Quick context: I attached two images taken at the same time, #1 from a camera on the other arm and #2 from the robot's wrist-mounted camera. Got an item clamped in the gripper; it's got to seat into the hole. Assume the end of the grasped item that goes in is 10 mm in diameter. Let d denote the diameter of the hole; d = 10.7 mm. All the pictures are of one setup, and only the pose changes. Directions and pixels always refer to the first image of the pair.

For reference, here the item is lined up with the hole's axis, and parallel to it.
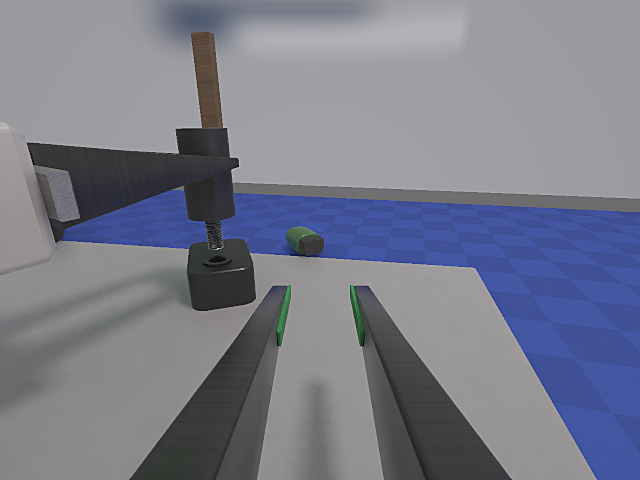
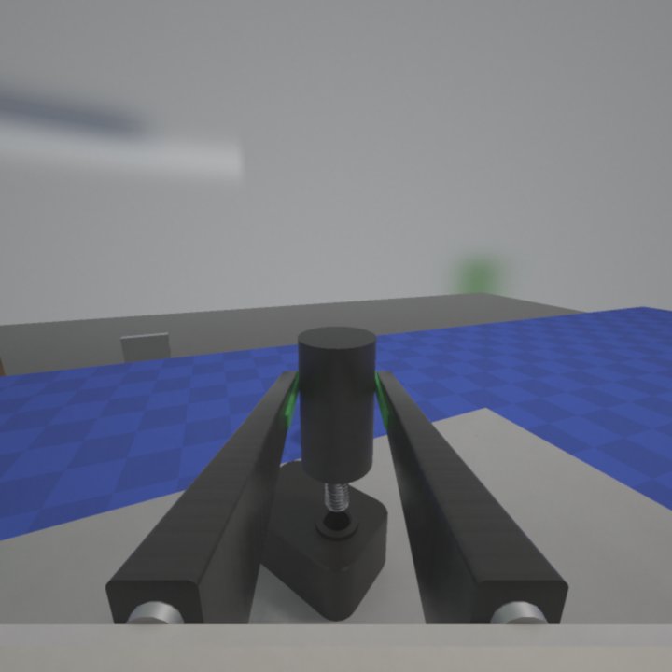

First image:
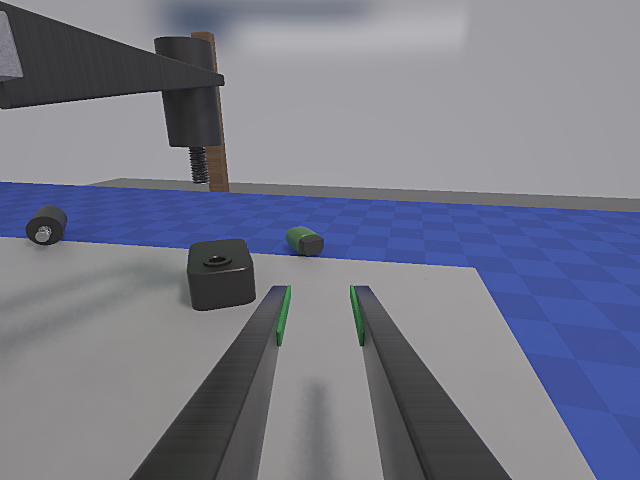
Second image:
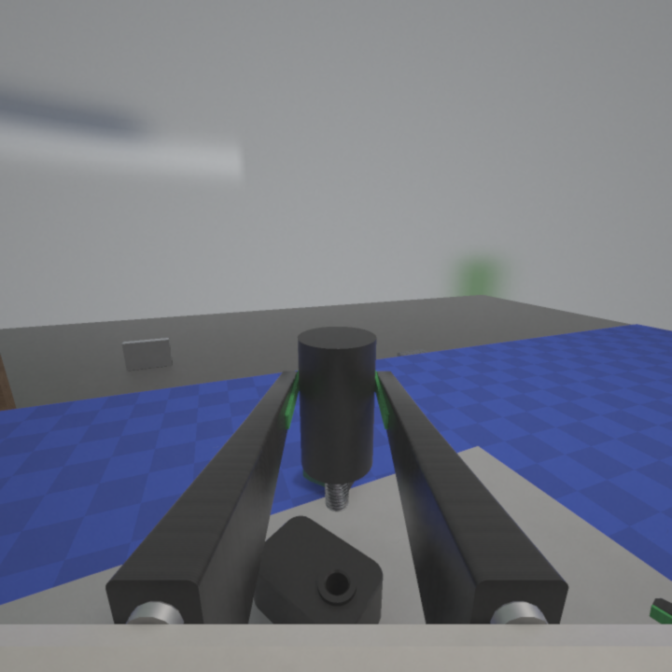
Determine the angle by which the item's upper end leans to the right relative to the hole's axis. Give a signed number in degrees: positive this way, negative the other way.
0
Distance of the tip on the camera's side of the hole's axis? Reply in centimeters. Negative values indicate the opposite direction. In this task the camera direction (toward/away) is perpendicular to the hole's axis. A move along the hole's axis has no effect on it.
+0.28
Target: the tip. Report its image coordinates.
(201, 183)
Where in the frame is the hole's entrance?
(217, 258)
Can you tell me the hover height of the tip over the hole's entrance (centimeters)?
4.97

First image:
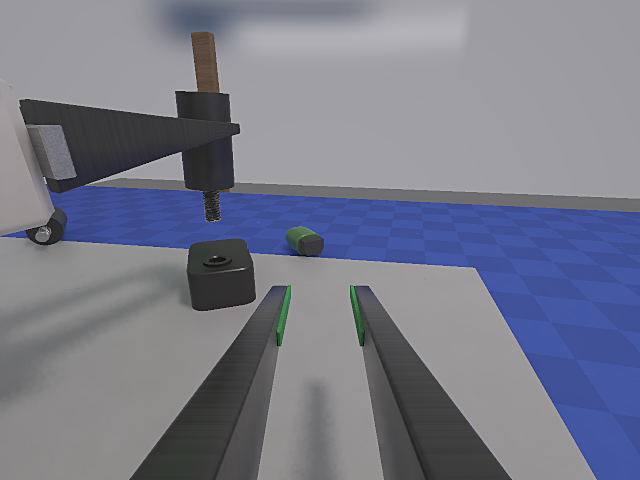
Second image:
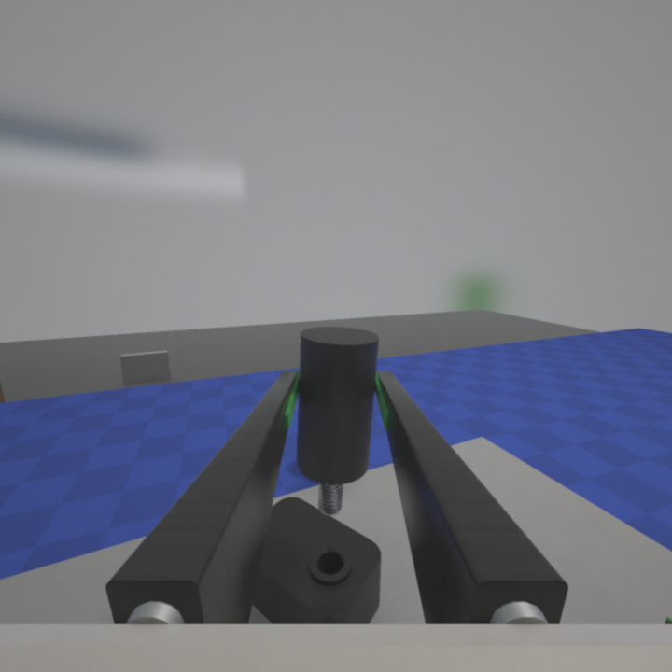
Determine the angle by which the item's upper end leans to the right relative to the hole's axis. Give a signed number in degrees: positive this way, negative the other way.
+2
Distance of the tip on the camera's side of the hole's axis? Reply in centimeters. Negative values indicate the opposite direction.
-0.02
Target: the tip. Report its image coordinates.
(213, 219)
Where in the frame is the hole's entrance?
(217, 258)
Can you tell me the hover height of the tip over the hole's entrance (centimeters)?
2.63
